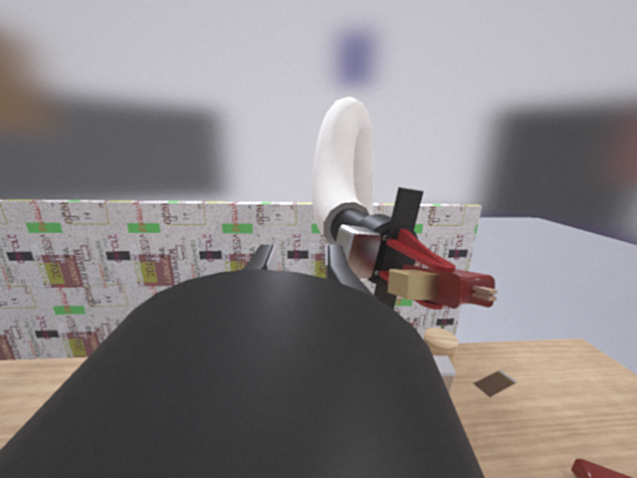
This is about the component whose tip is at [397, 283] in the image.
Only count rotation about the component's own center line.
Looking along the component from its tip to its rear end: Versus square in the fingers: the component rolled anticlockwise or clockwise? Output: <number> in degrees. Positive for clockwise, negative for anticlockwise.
-15
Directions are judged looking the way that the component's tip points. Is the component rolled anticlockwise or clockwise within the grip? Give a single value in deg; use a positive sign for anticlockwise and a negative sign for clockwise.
-15
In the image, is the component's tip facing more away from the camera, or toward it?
toward
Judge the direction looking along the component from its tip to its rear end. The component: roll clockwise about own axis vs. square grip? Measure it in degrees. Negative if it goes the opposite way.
-15
